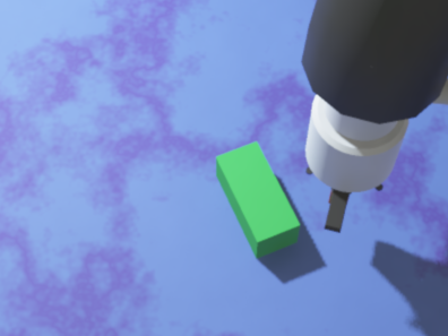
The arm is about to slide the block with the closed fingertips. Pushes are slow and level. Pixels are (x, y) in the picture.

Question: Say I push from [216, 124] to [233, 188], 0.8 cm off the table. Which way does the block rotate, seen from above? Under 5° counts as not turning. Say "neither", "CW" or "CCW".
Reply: CCW
